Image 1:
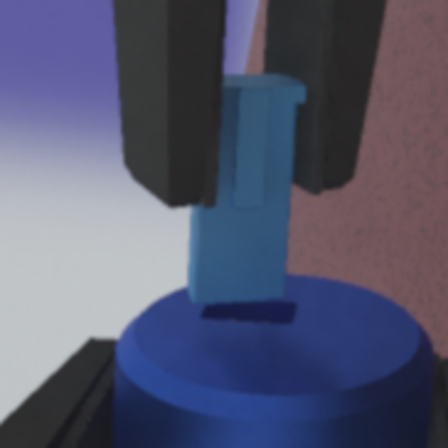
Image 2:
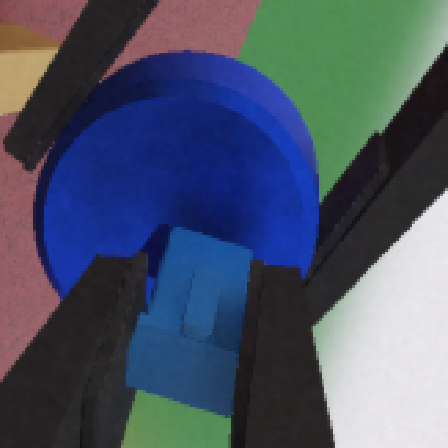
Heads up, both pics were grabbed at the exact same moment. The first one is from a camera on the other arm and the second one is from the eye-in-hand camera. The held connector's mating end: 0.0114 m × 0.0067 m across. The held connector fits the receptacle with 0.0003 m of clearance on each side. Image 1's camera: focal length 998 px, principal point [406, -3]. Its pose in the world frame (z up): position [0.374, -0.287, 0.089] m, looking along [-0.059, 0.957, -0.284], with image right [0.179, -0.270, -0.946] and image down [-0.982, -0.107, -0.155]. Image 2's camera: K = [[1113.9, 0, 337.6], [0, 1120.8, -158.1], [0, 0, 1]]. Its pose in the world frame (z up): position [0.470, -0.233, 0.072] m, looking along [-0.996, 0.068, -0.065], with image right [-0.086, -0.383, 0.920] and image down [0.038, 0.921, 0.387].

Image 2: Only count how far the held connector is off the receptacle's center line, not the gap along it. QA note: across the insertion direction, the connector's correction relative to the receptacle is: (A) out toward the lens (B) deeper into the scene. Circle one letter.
B
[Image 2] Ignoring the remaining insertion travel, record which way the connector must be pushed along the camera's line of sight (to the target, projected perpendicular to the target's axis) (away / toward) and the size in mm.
Away, 4 mm
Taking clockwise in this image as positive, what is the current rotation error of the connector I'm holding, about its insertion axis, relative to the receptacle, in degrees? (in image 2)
-19°
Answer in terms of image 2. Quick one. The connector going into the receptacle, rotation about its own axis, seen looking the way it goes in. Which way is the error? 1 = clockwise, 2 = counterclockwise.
2
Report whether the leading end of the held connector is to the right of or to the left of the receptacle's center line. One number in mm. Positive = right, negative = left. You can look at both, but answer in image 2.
3
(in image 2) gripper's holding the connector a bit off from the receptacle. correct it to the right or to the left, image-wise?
to the left
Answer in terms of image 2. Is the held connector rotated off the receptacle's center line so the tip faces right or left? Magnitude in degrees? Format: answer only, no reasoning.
0°
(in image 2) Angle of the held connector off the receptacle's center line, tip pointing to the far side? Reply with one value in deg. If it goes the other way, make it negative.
1
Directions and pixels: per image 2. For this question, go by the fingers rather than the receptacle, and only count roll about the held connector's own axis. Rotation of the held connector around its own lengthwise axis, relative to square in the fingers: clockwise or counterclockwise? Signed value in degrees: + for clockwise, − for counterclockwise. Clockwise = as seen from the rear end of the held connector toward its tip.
15
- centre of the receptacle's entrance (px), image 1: [249, 310]
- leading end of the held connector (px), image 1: [235, 292]
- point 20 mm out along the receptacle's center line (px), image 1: [258, 158]
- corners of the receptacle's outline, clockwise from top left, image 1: [209, 296], [298, 302], [292, 324], [198, 318]
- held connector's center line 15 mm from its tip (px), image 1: [241, 174]
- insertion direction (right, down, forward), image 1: [-0.07, 0.99, 0.09]
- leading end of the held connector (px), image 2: [206, 260]
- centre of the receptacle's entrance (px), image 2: [181, 266]
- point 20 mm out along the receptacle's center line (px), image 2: [160, 344]
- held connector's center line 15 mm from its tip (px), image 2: [194, 316]
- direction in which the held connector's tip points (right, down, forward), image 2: [-0.03, -0.07, 1.00]
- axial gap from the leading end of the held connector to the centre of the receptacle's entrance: 4 mm
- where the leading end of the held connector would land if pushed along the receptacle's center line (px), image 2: [209, 246]
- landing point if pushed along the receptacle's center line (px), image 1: [233, 324]
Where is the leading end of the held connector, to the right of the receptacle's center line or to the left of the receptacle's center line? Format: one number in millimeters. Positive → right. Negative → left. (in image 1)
-2
